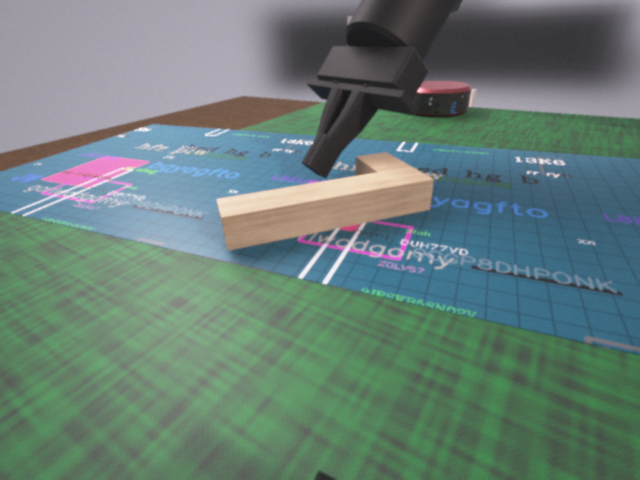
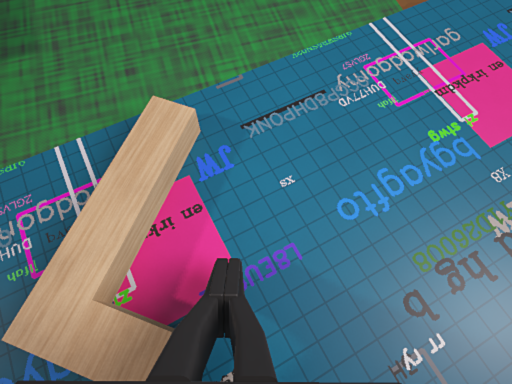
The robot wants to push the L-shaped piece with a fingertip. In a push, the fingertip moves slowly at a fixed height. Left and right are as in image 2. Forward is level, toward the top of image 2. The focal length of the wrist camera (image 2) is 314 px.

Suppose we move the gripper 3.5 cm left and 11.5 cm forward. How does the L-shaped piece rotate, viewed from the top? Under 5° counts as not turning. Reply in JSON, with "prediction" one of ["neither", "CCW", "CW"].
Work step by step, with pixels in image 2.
The push goes from (228, 277) to (179, 90).
In image 2, it goes mostly up.
The center of mass is at (122, 239).
The push's line passes right of the center of mass.
Pushing up, right of the center of mass, turns it counterclockwise.
Answer: {"prediction": "CCW"}
